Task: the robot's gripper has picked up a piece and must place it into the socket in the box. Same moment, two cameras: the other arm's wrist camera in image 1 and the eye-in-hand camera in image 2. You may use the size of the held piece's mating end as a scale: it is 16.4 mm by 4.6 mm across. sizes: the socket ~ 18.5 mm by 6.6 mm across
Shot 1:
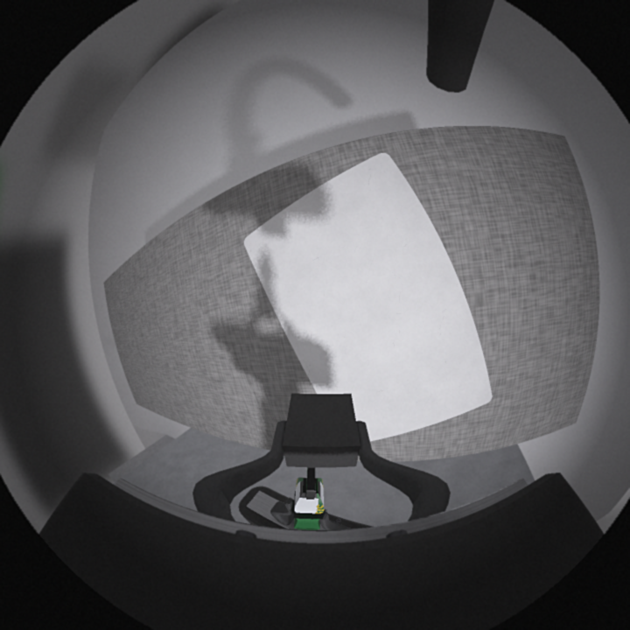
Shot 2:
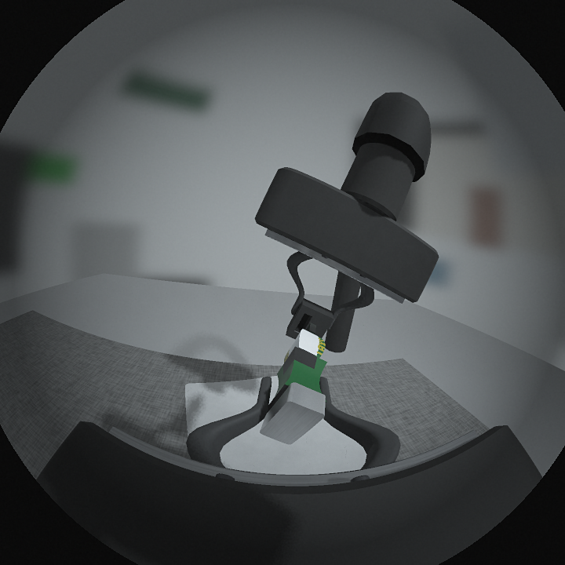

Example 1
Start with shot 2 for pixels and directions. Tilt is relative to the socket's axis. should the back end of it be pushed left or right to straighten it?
right
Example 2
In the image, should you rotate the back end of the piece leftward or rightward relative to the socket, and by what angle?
Rightward, 4°
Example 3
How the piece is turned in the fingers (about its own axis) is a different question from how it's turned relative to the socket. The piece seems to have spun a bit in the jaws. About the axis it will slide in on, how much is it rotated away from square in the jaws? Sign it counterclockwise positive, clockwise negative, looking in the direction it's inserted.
-27°
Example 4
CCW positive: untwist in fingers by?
+27°
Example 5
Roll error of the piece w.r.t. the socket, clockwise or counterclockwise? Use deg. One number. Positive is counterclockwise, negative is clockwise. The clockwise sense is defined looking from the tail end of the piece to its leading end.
-1
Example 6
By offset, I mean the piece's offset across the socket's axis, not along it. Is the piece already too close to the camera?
Yes
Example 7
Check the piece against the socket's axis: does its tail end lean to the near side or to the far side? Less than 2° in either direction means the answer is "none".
none
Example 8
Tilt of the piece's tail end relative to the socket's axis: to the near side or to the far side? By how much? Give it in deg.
Near side, 1°
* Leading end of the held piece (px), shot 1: (311, 478)
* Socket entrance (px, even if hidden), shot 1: (308, 440)
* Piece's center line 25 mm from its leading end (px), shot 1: (309, 495)
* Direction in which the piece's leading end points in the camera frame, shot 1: [0.08, -0.94, -0.32]
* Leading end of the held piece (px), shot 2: (307, 332)
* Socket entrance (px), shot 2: (303, 324)
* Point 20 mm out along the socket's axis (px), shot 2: (302, 336)
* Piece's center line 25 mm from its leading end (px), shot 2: (304, 351)
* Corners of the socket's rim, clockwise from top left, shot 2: (304, 313), (311, 316), (301, 333), (295, 330)
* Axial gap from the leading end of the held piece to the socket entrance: 25 mm
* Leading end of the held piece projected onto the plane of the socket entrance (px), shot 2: (308, 317)
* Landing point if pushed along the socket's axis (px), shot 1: (309, 452)
